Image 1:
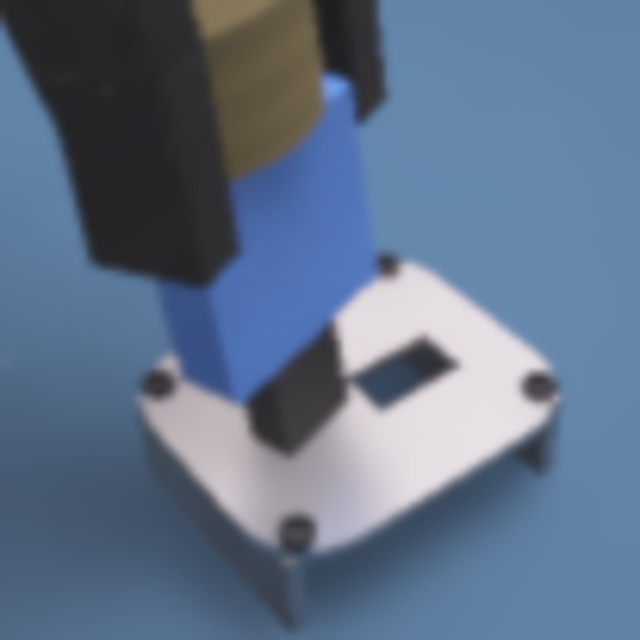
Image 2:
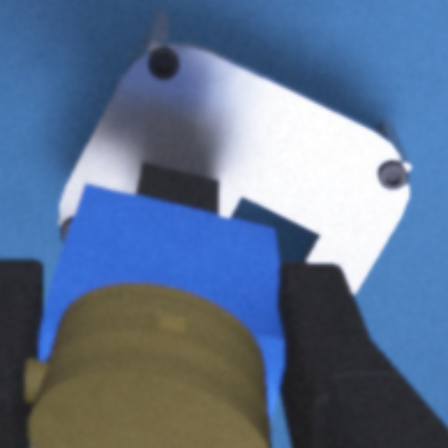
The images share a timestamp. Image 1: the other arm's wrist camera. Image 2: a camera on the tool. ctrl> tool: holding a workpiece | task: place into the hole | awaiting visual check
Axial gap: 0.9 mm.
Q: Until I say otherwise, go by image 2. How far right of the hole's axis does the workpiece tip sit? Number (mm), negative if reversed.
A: -17.5
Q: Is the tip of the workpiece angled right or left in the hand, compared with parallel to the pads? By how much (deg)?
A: Right, 4°
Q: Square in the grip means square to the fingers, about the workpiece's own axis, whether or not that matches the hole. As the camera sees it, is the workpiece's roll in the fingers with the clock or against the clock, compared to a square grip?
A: with the clock
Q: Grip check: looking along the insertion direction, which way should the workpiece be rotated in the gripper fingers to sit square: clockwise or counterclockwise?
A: Counterclockwise
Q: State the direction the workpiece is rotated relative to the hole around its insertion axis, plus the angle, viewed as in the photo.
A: counterclockwise, 14°
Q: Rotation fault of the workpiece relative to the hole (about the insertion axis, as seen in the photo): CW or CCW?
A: CCW
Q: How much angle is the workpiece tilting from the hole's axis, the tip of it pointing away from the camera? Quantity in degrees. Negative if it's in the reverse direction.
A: 7
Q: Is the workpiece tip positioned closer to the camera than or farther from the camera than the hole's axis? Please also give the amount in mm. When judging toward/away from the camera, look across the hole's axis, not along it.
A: Closer, 10.0 mm
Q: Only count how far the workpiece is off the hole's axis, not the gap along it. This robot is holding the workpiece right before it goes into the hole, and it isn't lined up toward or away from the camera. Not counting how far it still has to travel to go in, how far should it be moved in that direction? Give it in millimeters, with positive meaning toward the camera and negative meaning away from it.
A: -10.0 mm
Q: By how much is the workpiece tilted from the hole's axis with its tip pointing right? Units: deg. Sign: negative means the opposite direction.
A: 0
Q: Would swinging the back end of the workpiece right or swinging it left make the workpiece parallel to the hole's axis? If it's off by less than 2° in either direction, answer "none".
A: none
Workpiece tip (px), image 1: (301, 421)
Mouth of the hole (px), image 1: (403, 372)
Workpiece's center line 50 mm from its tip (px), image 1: (246, 153)
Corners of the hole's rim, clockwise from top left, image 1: (342, 378), (424, 333), (463, 365), (381, 413)
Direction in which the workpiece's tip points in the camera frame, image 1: [0.18, 0.79, 0.59]
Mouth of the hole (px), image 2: (270, 235)
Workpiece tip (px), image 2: (177, 189)
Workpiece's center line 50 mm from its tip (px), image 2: (161, 336)
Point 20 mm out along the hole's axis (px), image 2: (277, 302)
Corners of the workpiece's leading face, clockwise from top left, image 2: (144, 161), (218, 179), (210, 217), (136, 199)
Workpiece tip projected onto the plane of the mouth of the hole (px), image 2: (177, 187)
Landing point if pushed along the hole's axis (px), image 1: (302, 425)
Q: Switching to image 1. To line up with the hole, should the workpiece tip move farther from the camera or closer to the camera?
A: Farther
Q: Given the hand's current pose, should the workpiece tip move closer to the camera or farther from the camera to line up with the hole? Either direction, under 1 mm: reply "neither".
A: Farther
